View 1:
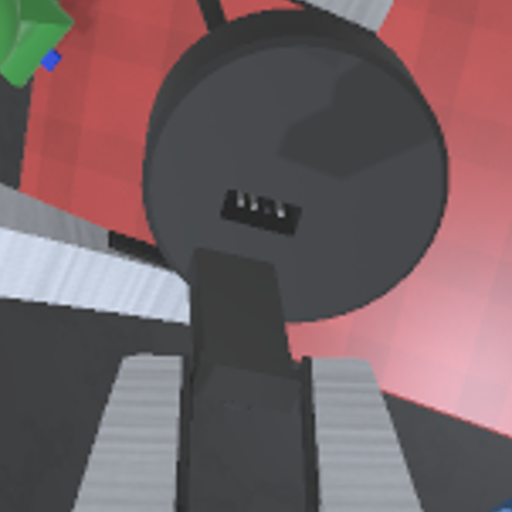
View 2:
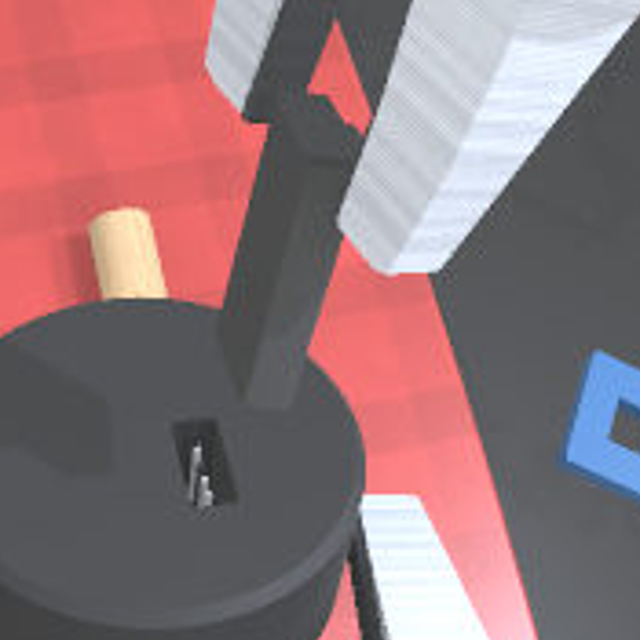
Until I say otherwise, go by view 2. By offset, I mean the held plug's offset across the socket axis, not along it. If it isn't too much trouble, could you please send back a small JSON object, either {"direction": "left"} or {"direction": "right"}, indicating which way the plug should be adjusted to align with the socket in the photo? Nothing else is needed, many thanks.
{"direction": "left"}
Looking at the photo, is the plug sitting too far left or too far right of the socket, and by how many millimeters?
Too far right, 3.3 mm
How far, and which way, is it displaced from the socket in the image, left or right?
3.3 mm right
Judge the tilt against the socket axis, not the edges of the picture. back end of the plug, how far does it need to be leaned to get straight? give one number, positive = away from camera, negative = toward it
-8.1°
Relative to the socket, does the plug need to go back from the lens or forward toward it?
Back from the lens, 3.6 mm.
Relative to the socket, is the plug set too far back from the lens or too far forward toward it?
Too far forward toward the lens, 3.6 mm.
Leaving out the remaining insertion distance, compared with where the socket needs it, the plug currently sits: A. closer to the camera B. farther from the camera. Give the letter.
A
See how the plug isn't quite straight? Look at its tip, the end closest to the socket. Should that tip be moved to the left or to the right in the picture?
Right
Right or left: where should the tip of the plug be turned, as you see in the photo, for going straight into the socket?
right
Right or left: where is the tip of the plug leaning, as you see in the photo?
left
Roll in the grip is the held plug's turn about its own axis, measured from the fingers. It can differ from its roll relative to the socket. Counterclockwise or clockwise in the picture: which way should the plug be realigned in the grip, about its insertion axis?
counterclockwise
